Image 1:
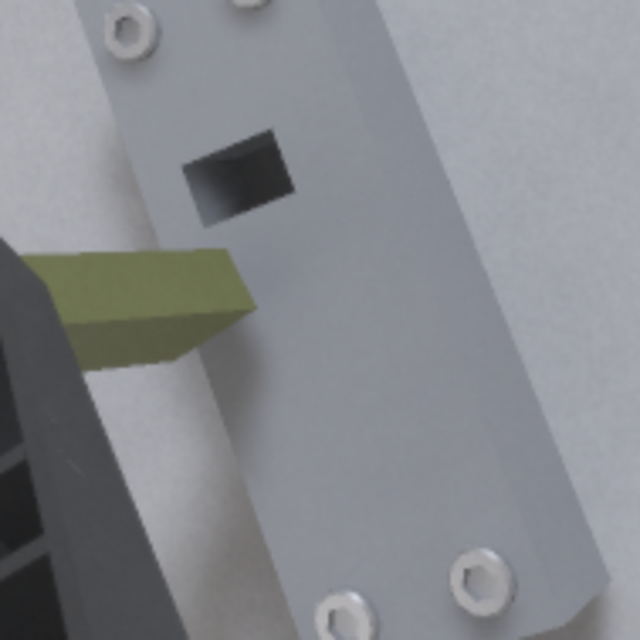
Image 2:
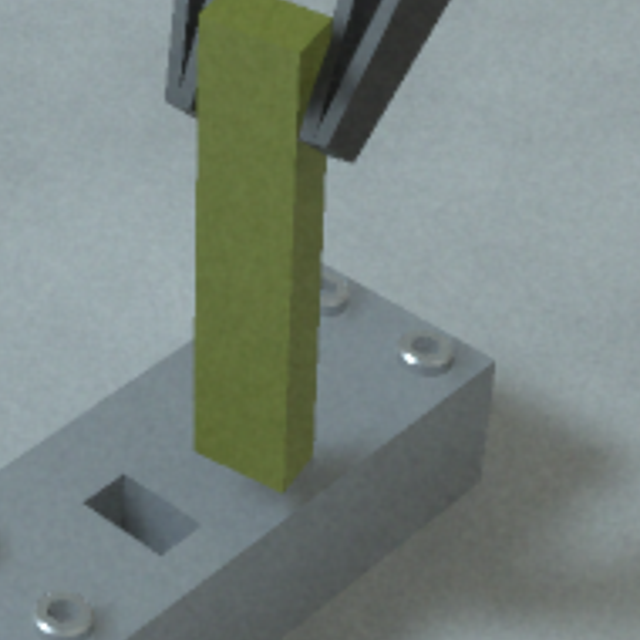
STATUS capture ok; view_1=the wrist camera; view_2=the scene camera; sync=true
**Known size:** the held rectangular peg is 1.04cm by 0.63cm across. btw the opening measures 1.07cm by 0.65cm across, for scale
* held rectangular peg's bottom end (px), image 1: (200, 305)
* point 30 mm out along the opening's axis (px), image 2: (154, 280)
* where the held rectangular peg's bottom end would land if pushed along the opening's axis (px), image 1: (224, 298)
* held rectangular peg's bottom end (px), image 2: (252, 453)
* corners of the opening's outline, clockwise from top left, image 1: (180, 165), (271, 128), (296, 192), (203, 228)
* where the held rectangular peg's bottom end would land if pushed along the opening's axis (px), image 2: (249, 496)
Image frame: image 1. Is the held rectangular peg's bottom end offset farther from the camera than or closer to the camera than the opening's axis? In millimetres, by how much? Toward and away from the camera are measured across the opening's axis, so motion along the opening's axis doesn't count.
4.5 mm farther
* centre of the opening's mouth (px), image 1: (237, 178)
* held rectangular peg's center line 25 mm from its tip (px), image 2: (258, 272)
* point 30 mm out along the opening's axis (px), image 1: (102, 202)
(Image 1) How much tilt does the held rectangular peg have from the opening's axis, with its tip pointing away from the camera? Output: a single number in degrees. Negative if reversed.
-2
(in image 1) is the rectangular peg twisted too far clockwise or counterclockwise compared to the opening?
counterclockwise
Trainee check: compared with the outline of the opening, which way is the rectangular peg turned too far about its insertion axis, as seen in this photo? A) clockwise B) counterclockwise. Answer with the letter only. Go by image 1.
B
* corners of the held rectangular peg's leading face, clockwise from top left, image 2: (223, 414), (313, 455), (283, 493), (192, 451)
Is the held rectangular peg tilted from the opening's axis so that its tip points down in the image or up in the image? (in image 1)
down
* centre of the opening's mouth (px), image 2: (142, 514)
